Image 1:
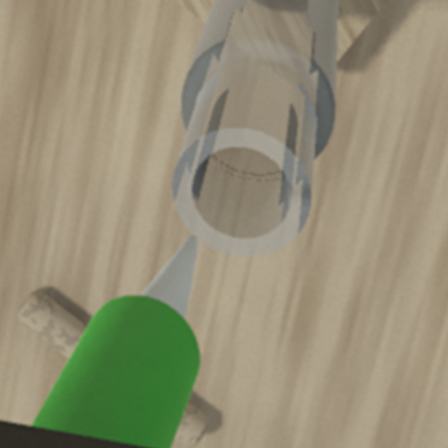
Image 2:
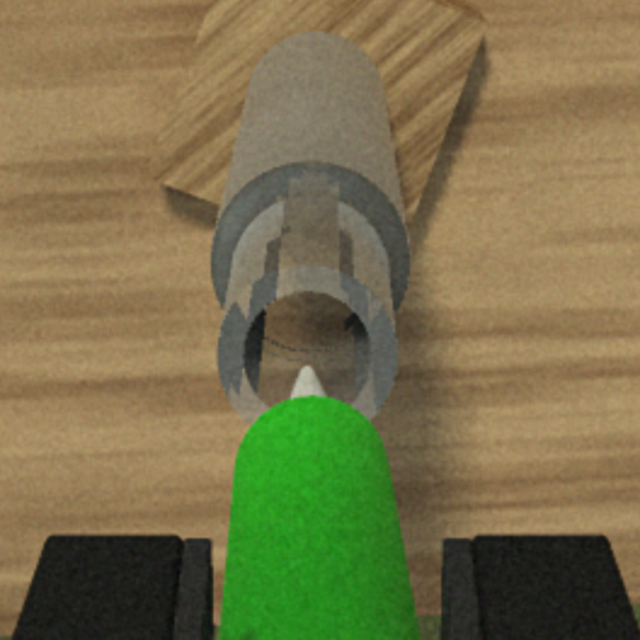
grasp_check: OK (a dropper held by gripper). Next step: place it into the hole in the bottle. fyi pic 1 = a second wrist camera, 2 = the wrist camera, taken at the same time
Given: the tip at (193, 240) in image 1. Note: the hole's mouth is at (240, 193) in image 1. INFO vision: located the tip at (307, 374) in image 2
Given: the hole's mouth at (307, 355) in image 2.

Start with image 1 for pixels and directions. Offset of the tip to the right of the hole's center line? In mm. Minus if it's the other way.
-3.7

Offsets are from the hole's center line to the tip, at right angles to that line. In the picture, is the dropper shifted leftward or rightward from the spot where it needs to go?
It's shifted leftward.
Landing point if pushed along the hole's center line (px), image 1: (208, 181)

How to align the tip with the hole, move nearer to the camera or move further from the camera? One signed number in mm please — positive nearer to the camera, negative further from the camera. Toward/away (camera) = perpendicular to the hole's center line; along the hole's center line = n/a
-0.3
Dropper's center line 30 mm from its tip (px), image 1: (116, 405)
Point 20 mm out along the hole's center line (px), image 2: (304, 458)
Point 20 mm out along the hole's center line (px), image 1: (223, 285)

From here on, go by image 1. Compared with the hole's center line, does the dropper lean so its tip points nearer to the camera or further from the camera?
Further

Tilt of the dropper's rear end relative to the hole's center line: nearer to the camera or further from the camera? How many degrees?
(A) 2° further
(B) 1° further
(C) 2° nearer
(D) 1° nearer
C

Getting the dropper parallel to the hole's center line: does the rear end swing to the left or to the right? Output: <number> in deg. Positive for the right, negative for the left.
5

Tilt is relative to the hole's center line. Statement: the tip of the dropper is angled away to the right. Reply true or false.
true
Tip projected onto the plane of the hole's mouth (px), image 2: (309, 311)

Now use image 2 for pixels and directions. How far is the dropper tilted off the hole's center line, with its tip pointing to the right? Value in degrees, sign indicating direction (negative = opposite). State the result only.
-1

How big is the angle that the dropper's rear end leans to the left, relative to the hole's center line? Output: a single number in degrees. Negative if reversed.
-1

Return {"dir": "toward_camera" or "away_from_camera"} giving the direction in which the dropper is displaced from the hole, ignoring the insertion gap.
{"dir": "toward_camera"}
